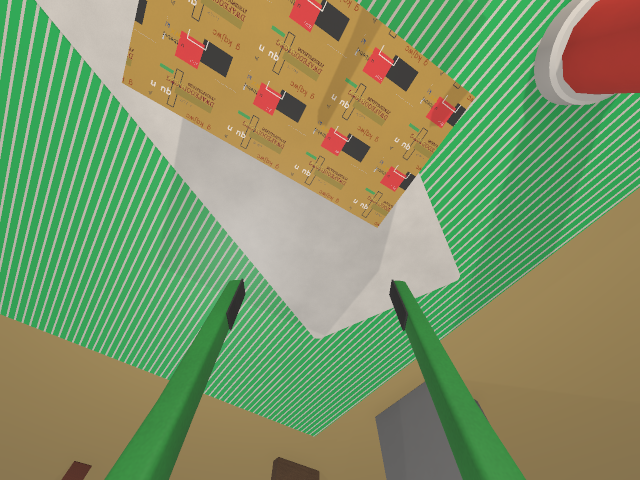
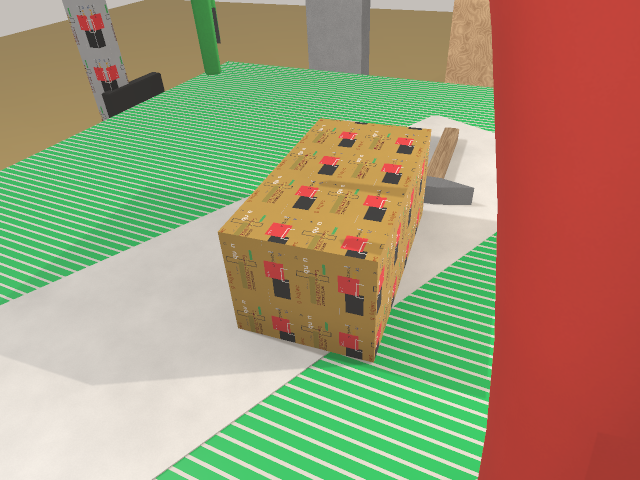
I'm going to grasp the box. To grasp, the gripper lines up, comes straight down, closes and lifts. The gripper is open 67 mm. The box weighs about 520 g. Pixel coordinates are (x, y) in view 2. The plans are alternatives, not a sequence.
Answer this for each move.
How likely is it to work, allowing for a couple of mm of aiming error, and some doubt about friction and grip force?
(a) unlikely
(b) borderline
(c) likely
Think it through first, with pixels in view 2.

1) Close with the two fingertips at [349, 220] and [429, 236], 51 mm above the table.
Way in: a finger hits the box at [347, 178].
Answer: a

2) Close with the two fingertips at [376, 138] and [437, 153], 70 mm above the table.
Way in: clear.
The fingers overlap it by 23 mm from their tips.
They only catch its edge, so the first finger pushes it aside.
Answer: a
